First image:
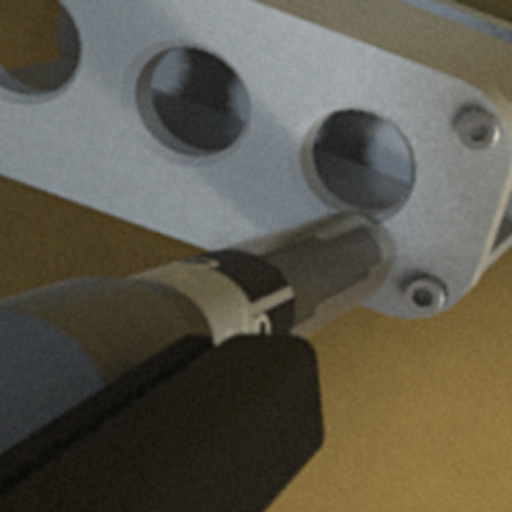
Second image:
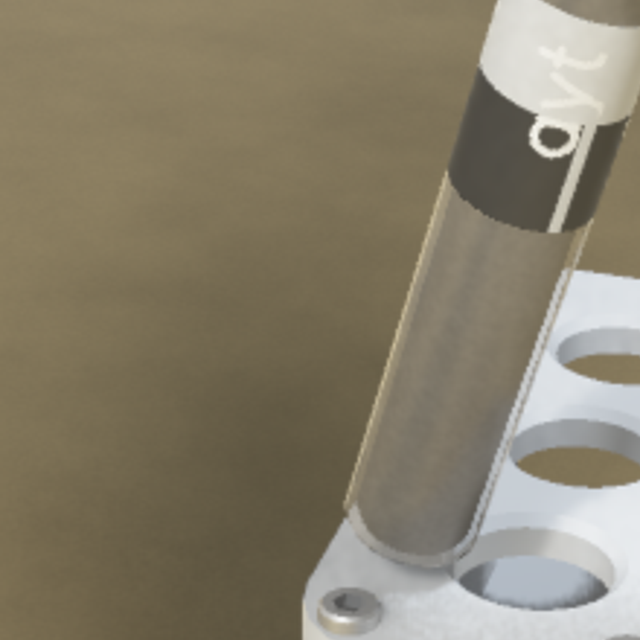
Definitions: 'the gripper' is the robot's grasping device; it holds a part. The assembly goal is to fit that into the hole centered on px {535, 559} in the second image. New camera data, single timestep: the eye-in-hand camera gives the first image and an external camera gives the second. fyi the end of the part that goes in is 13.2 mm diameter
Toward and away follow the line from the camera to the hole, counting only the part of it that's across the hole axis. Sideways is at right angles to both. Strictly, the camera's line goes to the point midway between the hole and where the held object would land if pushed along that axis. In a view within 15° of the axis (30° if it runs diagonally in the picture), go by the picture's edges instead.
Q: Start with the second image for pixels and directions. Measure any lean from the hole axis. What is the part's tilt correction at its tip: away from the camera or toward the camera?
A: The tip needs 9.1° toward the camera.
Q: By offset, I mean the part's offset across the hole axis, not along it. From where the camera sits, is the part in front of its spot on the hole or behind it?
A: in front
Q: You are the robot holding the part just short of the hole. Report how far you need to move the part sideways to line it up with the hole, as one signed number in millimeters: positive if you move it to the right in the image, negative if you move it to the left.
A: +12.4 mm
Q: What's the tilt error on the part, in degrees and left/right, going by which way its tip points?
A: 12.9° left
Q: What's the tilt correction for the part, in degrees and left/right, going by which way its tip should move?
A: 12.9° right
